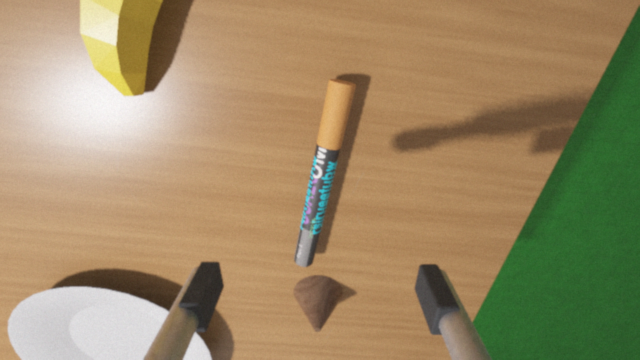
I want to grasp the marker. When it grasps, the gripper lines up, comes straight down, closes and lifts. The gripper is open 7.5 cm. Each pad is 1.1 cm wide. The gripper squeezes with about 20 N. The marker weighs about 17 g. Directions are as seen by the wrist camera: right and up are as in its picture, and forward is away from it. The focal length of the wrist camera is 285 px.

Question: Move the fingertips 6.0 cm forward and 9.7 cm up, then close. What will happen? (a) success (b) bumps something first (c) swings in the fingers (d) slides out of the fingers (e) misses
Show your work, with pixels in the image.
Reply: Open fingertips: (257, 78) and (382, 80)
Their height above the table: 0.6 cm
Way in: clear.
The fingers overlap it by 1.0 cm from their tips.
Width at the pads: 1.6 cm
Once gripped, the pads press on it head-on.
Weight: about 17 g
Center of mass: (320, 184), 6.8 cm horizontally from the middle of where it's gripped
The pads can hold that.
Answer: a

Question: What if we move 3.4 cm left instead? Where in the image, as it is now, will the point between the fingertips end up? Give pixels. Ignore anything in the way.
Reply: (230, 275)

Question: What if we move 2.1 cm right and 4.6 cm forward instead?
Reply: (356, 247)
